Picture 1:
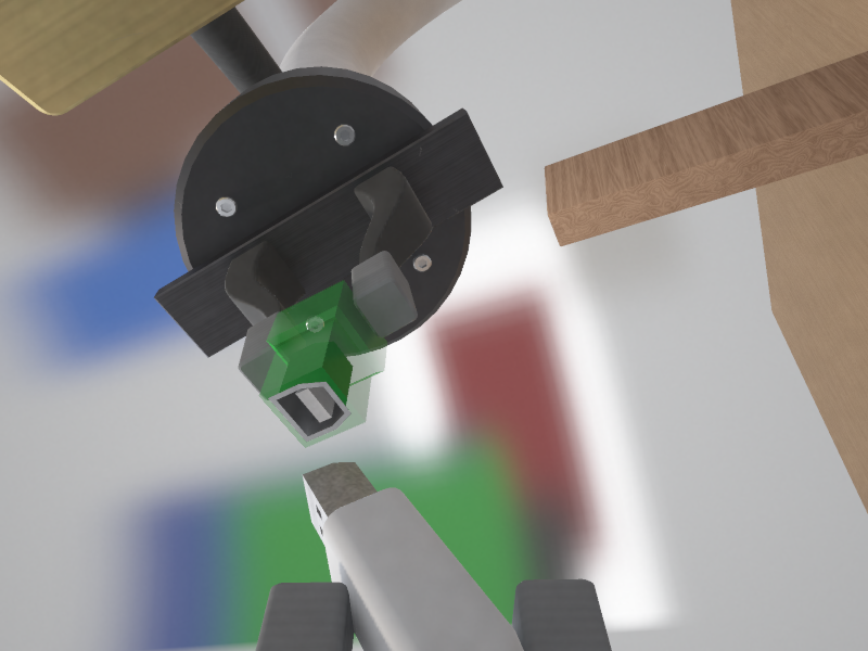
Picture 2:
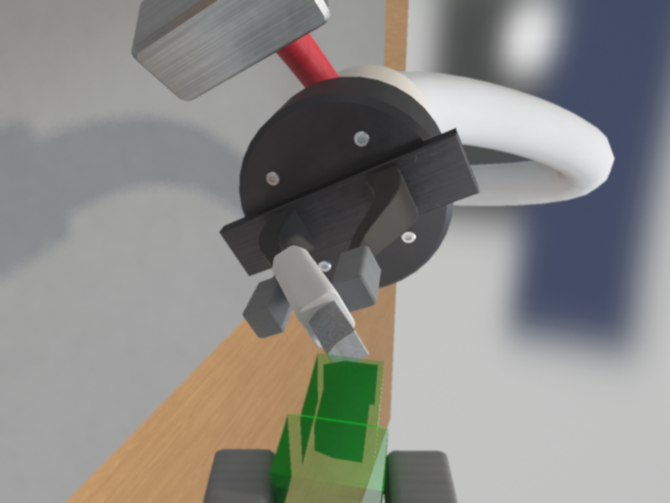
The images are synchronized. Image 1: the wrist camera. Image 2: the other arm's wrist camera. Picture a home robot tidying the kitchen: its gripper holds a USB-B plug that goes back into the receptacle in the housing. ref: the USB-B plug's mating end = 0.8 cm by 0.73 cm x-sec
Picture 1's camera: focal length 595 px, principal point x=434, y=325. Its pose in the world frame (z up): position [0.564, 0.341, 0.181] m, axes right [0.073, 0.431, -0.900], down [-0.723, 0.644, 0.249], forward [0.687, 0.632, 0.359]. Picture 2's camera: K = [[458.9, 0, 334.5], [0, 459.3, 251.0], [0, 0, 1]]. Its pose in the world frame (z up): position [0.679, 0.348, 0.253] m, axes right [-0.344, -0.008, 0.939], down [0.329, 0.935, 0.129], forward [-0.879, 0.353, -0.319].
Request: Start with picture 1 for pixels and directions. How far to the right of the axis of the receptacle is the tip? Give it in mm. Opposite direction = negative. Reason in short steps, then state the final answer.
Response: Tip at x=332, y=487, receptacle at x=313, y=409
Gap along the axis ≈ 12.2 mm
Pushed straight in, it lands at x=342, y=426
Its miss has a component of 32.7 px to the right
Scale that way ≈ 6.64 px/mm
Offset = 32.7 / 6.64 = 4.9 mm
Final answer: 4.9
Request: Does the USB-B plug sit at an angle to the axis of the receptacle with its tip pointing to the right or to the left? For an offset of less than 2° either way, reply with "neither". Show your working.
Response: Tip at x=332, y=487
20 mm back along its center line: x=397, y=587
If it were straight, that would be at x=307, y=628
The difference has a component of 79.7 px to the right
At about 9.19 px/mm, that's 79.7 / 9.19 = 8.7 mm
Its tail end leans asin(8.7 / 20) = 26° that way, so its tip points to the left
Final answer: Left
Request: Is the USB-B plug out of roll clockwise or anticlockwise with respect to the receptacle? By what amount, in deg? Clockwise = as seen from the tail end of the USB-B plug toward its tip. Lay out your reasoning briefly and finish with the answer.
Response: Across its tip, its midline runs from x=306, y=497 to x=356, y=477
Matched to the receptacle, that would run from x=310, y=506 to x=352, y=469
So it's rolled about 26° clockwise
Final answer: Clockwise, 26°
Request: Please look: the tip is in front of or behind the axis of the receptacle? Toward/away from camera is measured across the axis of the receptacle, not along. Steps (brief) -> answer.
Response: Picture 1: tip at x=332, y=487, receptacle at x=313, y=409
Picture 2: tip at x=347, y=352, receptacle at x=349, y=382
Let g be the gap along the axis, d the offset away from picture 1's camera, and s the offset to the right in picture 1
s ≈ 4.9 mm
In picture 1 it looks 9.7 mm out along the axis: 0.66 g + 0.75 d - 0.03 s = 9.7
In picture 2 it looks 5.6 mm out along the axis: 0.74 g - 0.45 d - 0.5 s = 5.6
Solving: g = 12.3 mm, d = 2.3 mm
Final answer: Behind
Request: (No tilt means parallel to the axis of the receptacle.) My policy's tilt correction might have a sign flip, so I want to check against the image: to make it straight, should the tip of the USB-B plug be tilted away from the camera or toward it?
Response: The tip should be tilted toward the camera.
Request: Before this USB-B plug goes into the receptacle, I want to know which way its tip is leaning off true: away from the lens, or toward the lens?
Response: Away from the lens
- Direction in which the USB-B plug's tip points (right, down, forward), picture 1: [-0.49, -0.33, 0.80]
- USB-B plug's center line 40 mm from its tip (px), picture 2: x=292, y=266
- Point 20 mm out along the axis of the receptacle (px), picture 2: x=362, y=309
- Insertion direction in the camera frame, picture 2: [-0.16, 0.52, -0.84]
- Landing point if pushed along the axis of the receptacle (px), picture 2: x=337, y=400
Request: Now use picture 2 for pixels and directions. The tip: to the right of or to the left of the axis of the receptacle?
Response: Left
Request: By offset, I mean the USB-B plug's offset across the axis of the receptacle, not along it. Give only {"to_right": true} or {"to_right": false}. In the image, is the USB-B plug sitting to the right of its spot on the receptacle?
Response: {"to_right": false}
